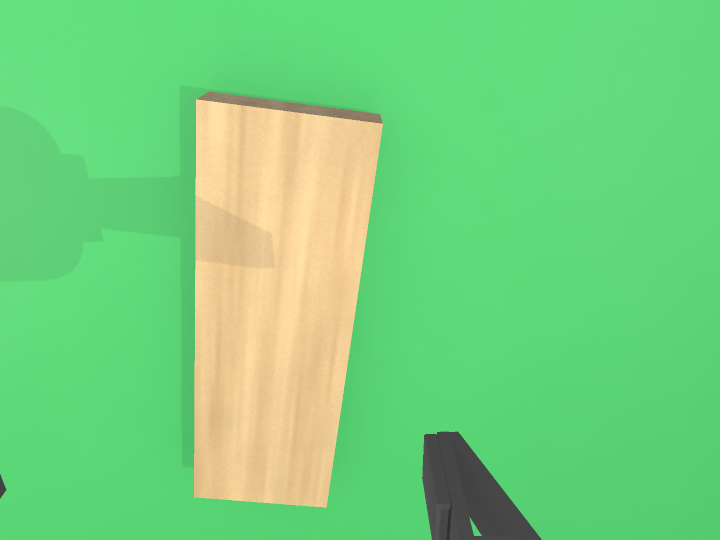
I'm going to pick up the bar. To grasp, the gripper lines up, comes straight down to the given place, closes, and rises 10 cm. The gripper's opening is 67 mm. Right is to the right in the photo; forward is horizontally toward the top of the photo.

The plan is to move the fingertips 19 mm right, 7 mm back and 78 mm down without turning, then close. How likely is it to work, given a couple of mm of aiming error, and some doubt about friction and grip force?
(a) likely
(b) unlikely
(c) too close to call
b

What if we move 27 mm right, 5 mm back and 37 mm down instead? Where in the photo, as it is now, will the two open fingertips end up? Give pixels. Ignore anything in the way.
(219, 357) and (520, 349)

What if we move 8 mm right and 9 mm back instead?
(66, 507) and (469, 496)

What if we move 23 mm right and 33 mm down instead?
(195, 348) and (510, 341)
